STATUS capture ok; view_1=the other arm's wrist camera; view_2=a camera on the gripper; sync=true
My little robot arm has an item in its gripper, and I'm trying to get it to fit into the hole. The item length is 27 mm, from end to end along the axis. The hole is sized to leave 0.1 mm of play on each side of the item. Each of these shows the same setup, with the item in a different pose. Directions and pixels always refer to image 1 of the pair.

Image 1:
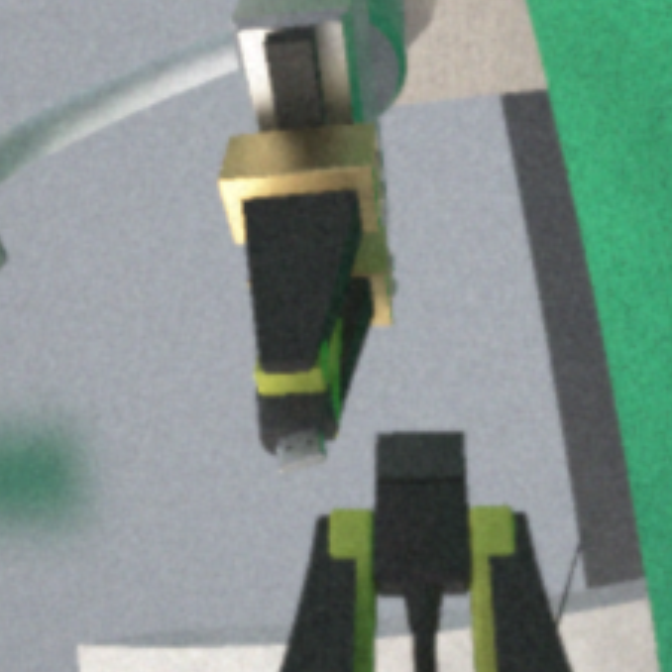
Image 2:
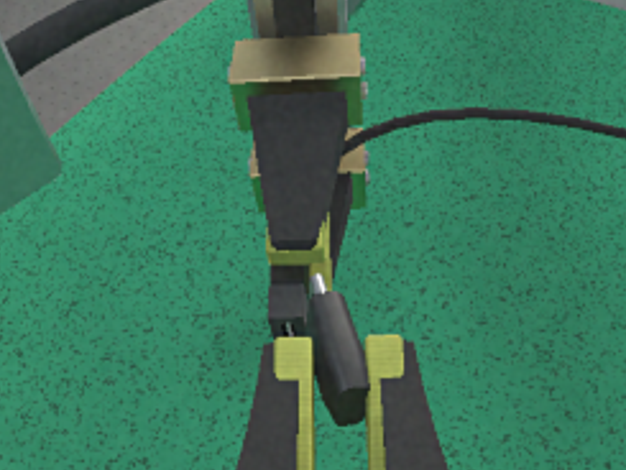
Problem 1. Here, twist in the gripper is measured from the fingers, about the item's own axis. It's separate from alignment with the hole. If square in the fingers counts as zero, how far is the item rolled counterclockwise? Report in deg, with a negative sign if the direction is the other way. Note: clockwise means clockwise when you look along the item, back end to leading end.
-6.7
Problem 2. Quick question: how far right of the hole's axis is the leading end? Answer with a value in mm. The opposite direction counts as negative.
-18.2
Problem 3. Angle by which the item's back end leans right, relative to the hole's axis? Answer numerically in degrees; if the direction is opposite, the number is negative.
-10.4
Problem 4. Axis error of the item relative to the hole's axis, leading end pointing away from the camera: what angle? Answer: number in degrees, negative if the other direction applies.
-14.8
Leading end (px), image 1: [303, 464]
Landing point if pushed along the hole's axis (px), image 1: [302, 470]
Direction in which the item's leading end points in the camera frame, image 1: [0.22, 0.45, -0.86]

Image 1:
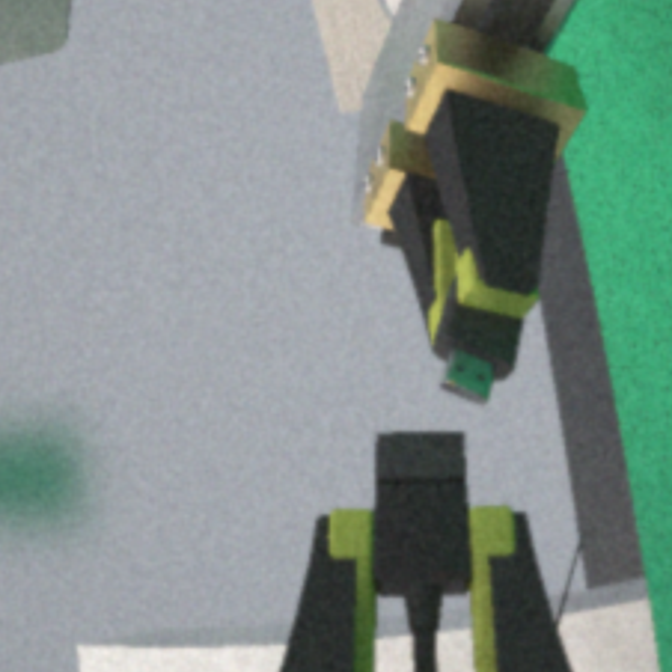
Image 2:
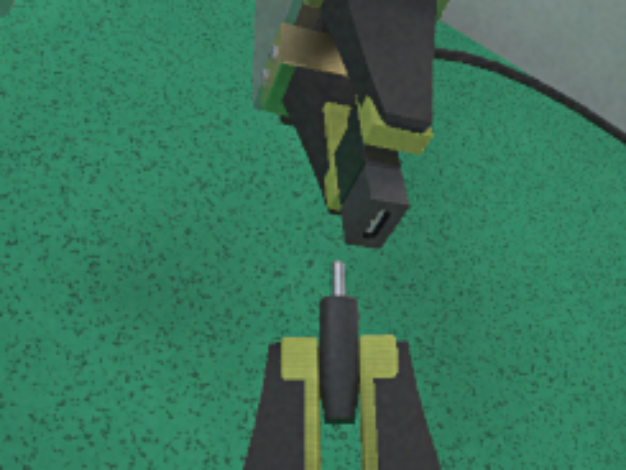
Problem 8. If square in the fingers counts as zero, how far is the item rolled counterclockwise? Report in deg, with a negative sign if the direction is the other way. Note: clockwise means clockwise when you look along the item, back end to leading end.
-0.5
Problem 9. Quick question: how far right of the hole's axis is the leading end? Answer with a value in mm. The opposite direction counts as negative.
6.9
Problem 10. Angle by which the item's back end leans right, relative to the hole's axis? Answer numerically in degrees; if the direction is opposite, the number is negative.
14.6
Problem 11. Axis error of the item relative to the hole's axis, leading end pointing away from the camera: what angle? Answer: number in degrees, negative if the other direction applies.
-0.9
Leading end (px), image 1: [463, 394]
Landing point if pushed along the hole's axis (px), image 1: [465, 424]
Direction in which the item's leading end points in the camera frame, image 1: [-0.23, 0.64, -0.73]

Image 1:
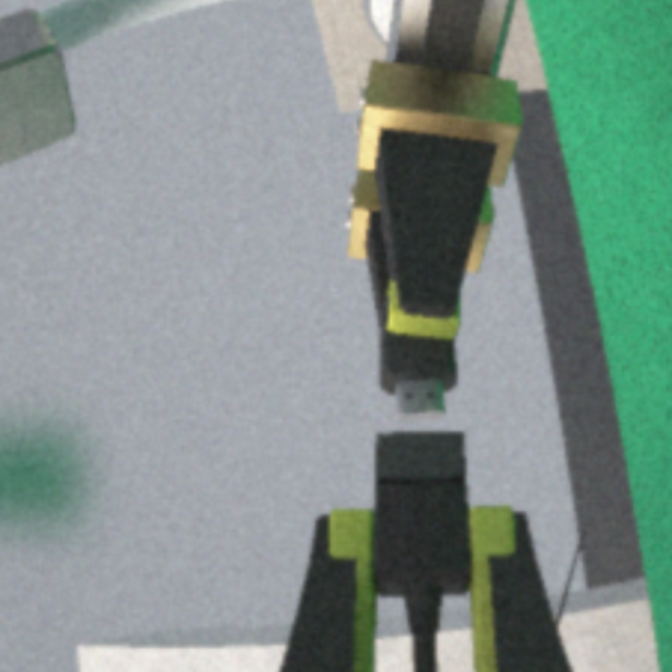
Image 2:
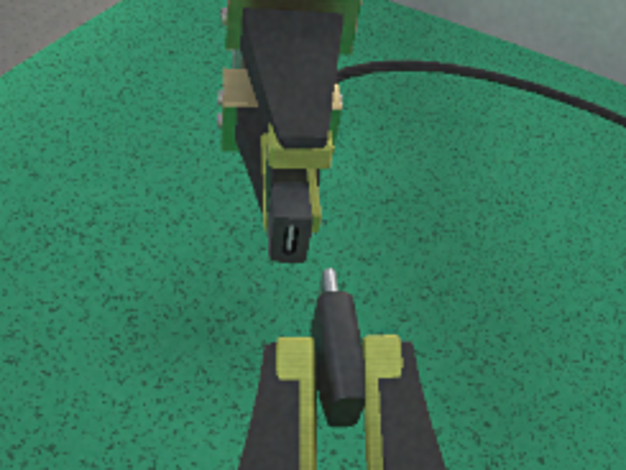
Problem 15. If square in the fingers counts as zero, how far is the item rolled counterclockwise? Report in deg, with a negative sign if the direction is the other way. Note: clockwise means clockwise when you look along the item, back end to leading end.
-9.6
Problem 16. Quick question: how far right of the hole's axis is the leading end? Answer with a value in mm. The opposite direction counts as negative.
0.2
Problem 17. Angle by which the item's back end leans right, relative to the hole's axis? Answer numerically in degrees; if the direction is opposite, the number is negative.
-1.8
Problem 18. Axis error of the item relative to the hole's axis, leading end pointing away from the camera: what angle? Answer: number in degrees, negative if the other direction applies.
-0.1
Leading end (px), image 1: [421, 416]
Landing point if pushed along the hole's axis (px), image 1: [422, 465]
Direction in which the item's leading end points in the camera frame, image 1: [0.05, 0.66, -0.75]

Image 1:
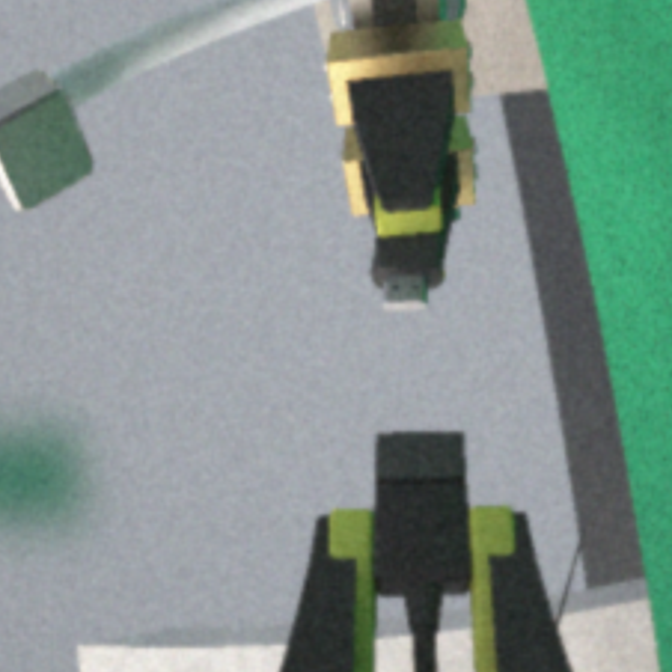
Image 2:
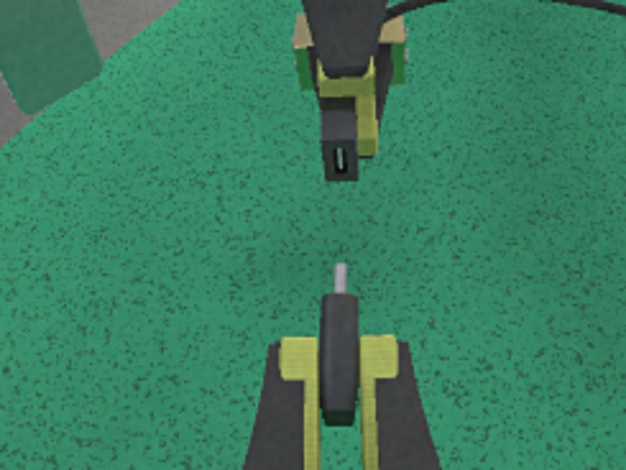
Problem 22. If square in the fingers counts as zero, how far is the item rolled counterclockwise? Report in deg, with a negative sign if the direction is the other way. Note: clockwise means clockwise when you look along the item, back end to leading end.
0.1
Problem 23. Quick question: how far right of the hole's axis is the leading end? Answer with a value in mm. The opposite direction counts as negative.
-2.4
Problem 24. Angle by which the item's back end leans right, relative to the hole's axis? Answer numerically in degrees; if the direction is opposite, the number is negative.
4.3
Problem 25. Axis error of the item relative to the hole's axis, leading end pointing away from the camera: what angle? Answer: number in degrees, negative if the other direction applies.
1.8
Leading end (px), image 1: [404, 306]
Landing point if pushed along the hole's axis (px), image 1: [404, 445]
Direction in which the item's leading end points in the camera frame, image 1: [-0.05, 0.68, -0.73]

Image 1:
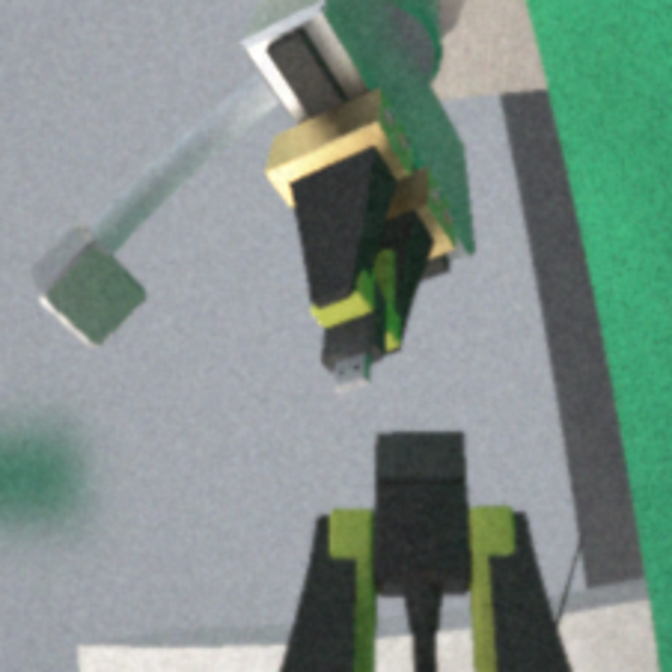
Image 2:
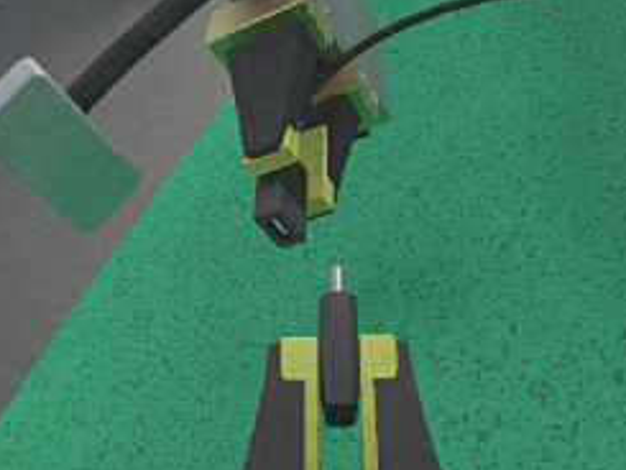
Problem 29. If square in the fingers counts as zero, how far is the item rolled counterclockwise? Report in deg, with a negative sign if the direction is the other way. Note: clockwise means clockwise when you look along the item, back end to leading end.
0.0
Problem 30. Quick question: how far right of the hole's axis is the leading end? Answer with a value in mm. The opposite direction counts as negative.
-12.1
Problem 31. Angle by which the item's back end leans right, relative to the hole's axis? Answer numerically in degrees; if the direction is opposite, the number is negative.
0.0
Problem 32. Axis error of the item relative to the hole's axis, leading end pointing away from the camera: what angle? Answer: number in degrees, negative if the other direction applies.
0.0
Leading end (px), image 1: [351, 386]
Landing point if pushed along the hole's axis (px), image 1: [344, 511]
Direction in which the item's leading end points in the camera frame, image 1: [0.02, 0.66, -0.75]

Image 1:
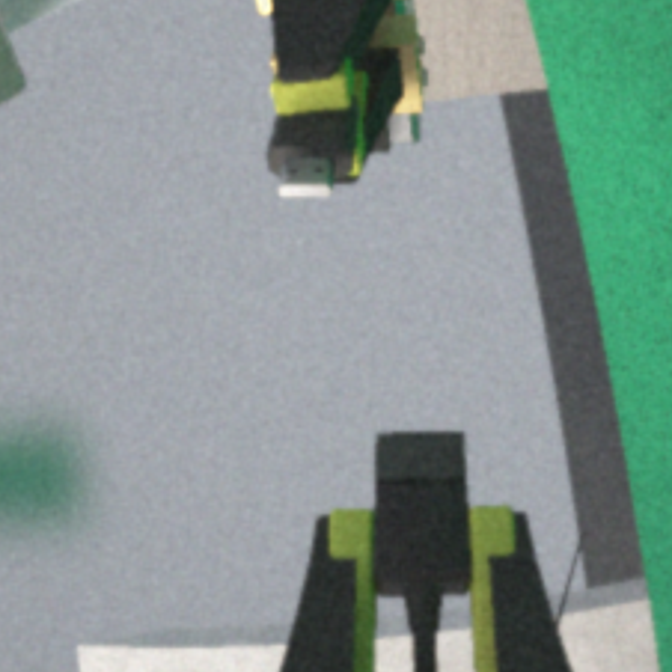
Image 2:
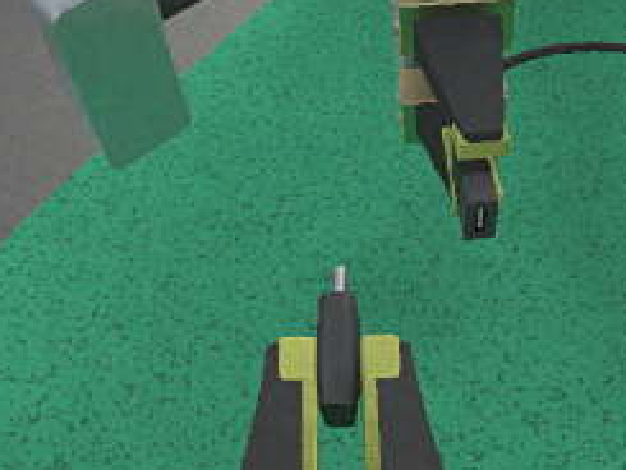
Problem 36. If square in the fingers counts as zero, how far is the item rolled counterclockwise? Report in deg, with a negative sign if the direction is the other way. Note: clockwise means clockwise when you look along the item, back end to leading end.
6.0
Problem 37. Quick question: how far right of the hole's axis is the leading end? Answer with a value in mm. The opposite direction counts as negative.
-19.3
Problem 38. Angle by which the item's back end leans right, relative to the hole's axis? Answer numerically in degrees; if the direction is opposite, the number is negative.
0.2
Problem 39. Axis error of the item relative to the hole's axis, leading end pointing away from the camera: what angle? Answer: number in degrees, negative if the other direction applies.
2.5
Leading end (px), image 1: [304, 191]
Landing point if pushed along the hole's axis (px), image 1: [285, 307]
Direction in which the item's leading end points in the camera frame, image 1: [0.01, 0.69, -0.72]
